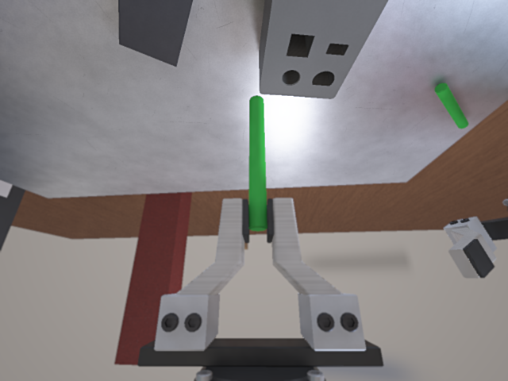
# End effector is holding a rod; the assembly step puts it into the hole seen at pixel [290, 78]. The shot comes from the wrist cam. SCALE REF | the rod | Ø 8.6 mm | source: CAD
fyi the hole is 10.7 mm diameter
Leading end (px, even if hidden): (256, 100)
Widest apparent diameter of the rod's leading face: 12 px
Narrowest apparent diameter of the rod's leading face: 9 px
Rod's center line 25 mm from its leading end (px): (257, 135)
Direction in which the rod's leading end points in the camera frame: [0.00, -0.92, 0.38]
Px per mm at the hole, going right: 1.7
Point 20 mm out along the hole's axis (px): (293, 103)
